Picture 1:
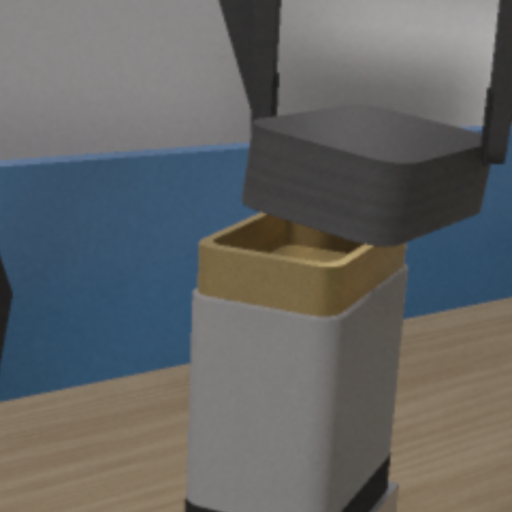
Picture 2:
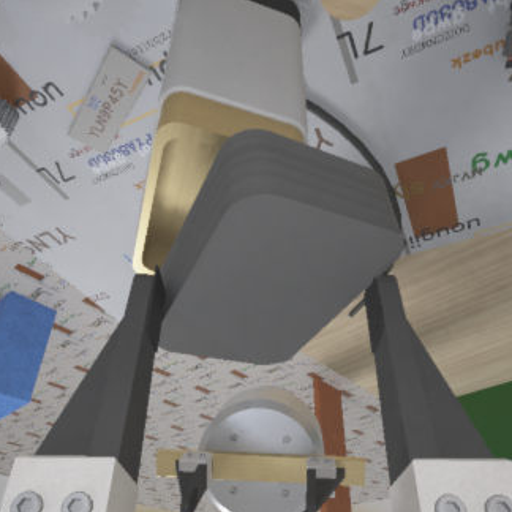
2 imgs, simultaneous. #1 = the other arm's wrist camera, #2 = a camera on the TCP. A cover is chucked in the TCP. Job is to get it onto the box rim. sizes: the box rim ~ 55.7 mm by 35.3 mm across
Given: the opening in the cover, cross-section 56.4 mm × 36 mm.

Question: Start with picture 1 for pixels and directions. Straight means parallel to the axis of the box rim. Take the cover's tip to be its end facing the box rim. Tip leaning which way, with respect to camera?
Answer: Away from the camera.

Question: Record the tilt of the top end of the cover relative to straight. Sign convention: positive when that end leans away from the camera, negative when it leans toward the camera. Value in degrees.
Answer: -2°

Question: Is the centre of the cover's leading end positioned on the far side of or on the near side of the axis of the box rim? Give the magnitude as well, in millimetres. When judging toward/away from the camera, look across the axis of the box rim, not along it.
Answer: 1.2 mm to the far side

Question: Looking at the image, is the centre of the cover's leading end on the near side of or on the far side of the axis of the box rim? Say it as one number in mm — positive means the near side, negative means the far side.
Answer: -1.2

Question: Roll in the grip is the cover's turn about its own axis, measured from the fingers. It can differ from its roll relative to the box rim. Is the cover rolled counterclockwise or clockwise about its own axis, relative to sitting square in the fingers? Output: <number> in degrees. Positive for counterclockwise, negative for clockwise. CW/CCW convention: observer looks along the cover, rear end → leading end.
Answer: -26

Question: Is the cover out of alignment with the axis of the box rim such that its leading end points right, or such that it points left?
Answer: left

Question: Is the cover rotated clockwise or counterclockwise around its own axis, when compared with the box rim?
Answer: clockwise

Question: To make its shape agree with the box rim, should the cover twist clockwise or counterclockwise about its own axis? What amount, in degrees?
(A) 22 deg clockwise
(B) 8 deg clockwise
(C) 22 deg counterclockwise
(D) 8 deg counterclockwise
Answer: D

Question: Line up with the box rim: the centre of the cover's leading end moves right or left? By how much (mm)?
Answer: 13.2 mm left

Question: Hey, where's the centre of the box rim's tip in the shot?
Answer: (309, 231)

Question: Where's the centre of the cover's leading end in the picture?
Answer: (366, 206)

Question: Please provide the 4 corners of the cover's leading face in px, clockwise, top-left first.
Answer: (228, 202), (351, 171), (489, 210), (384, 251)

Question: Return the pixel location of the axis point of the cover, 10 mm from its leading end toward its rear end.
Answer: (374, 166)

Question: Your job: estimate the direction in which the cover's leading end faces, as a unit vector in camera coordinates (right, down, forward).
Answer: [-0.16, 0.92, 0.36]

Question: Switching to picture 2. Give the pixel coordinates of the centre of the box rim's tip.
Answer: (209, 225)

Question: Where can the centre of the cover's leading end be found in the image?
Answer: (259, 241)

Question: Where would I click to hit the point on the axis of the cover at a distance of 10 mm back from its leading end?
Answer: (263, 272)

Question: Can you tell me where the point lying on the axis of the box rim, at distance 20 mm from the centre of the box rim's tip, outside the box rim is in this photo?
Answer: (204, 285)

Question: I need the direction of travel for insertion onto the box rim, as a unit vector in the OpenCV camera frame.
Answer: [0.01, -0.83, 0.56]

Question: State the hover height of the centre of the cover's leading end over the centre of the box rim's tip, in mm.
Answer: 6.7

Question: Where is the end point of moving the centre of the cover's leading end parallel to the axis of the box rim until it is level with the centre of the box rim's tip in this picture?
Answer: (259, 221)

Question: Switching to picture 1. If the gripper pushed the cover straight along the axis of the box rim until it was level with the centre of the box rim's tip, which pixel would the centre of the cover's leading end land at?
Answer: (364, 234)
